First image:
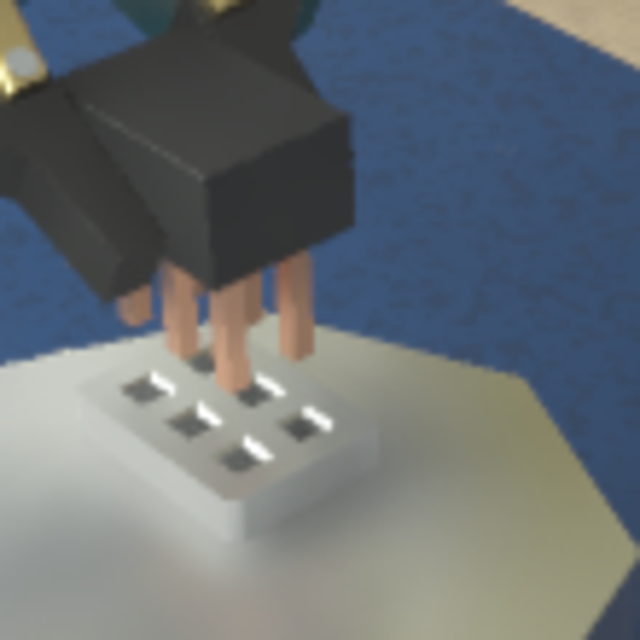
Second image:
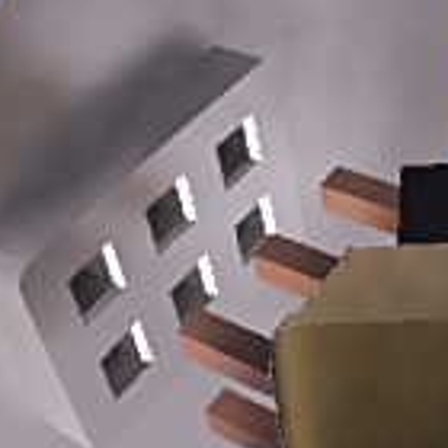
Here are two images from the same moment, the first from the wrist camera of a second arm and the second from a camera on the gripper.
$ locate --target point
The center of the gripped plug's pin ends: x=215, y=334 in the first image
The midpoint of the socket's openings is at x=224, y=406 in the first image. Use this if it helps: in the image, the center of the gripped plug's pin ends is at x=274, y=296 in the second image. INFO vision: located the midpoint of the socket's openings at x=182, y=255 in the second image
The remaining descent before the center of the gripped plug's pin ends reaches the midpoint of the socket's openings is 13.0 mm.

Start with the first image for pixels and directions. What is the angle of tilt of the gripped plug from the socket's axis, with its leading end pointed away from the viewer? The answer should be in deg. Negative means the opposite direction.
0

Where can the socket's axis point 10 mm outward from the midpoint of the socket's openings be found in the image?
x=218, y=350

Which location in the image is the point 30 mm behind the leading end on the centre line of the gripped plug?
x=200, y=151

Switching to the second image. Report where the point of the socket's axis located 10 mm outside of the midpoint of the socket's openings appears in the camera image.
x=251, y=285

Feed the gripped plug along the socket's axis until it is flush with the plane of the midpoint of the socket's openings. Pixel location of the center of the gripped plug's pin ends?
x=183, y=257

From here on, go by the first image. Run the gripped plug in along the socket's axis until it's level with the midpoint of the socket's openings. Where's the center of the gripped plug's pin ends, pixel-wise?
x=222, y=407

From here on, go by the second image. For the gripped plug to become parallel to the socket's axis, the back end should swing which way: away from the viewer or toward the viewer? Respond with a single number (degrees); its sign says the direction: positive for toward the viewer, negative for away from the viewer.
0
